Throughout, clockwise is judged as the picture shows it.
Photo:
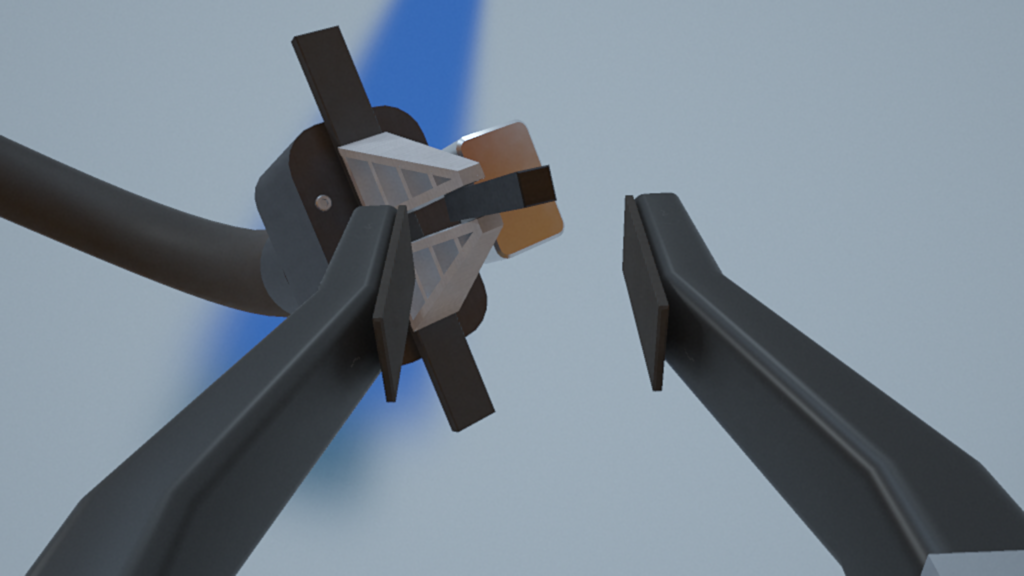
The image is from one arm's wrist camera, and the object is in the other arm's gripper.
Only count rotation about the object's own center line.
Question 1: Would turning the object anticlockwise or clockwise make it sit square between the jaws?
anticlockwise
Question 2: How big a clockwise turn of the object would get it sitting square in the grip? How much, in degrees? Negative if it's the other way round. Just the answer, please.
-8
